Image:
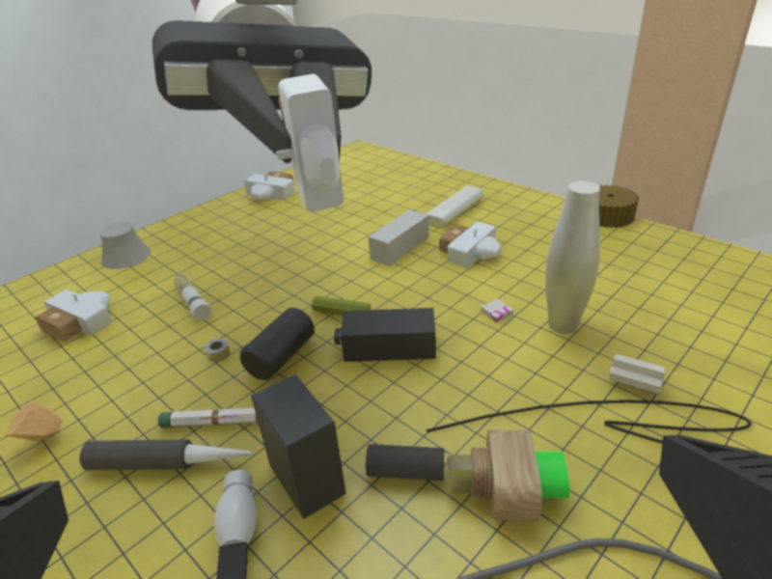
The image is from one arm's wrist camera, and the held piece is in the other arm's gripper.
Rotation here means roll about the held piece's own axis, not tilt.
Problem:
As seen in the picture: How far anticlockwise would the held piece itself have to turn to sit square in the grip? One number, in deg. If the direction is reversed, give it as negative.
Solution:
-11

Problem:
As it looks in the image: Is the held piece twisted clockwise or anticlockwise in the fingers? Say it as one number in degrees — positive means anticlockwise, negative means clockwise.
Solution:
11

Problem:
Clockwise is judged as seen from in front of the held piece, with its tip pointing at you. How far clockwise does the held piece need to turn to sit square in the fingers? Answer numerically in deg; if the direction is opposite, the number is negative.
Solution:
11

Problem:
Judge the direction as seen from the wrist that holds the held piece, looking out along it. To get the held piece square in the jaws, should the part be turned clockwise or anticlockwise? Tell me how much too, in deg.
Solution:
11 degrees anticlockwise
